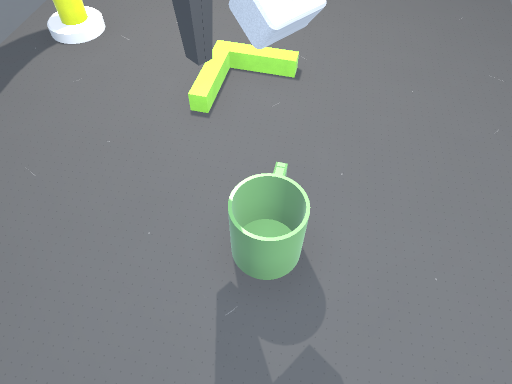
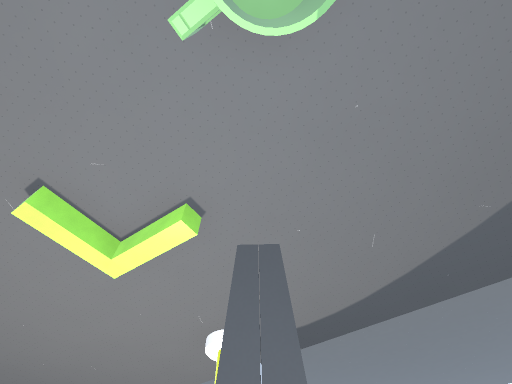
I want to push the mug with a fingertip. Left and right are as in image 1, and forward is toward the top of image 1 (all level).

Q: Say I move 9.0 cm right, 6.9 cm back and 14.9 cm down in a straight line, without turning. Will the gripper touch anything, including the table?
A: Yes
